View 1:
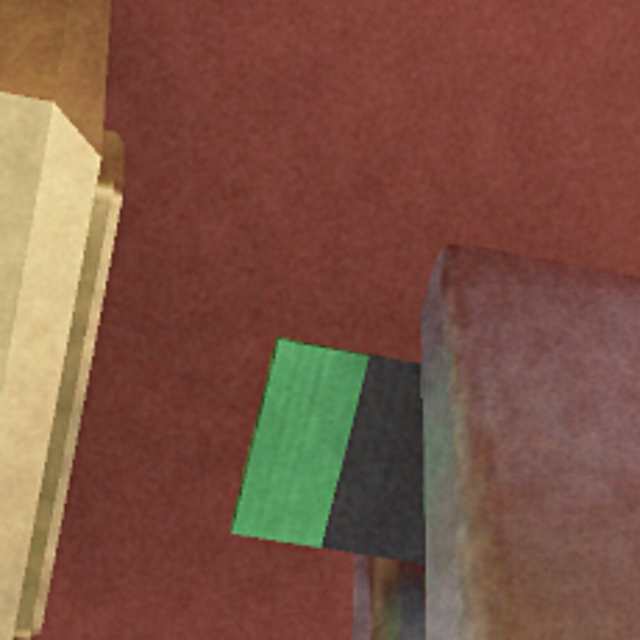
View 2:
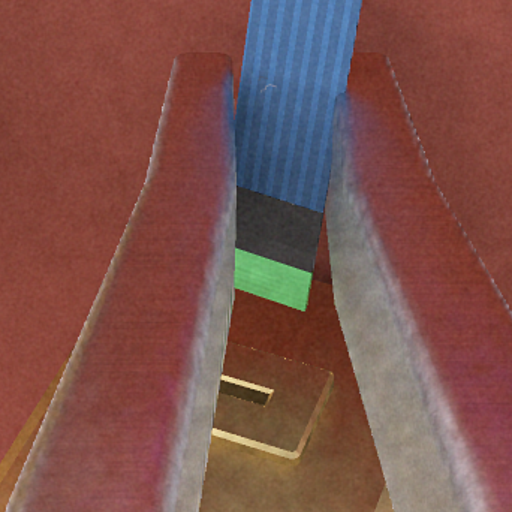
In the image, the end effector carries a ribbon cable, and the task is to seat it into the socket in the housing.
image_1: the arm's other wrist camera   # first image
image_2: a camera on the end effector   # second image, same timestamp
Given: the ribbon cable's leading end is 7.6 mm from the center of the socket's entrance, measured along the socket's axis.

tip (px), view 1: (253, 435)
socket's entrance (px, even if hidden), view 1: (82, 384)
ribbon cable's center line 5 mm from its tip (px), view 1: (364, 454)
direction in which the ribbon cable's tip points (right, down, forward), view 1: [-0.93, -0.15, -0.33]
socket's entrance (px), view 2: (216, 382)
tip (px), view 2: (258, 293)
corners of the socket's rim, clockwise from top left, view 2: (169, 361), (269, 391), (264, 403), (163, 373)
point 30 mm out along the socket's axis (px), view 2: (220, 111)
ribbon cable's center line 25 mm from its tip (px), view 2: (300, 33)
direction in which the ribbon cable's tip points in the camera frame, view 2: [-0.11, 0.84, 0.53]
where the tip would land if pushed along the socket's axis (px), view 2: (256, 354)
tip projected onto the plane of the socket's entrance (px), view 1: (75, 403)
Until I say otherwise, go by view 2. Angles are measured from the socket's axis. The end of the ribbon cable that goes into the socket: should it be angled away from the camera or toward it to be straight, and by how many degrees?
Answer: Away from the camera, 9°
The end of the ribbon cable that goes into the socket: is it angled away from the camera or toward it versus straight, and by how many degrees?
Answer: Toward the camera, 9°
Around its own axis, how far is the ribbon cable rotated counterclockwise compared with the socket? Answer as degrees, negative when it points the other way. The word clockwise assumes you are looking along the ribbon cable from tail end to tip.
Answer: -2
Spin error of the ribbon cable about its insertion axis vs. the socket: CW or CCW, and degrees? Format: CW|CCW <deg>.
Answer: CW 2
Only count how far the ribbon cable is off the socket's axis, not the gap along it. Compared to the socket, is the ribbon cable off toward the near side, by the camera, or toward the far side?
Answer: Toward the far side, 4 mm.
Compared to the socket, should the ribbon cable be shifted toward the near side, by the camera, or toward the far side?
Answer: Toward the near side, 4 mm.
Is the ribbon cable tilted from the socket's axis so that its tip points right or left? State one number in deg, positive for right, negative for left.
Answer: -6
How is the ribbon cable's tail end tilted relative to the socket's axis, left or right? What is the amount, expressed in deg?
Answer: right, 6°
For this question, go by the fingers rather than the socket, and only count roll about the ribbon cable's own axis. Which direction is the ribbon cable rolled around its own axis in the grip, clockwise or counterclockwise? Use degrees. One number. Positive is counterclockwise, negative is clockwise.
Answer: -24
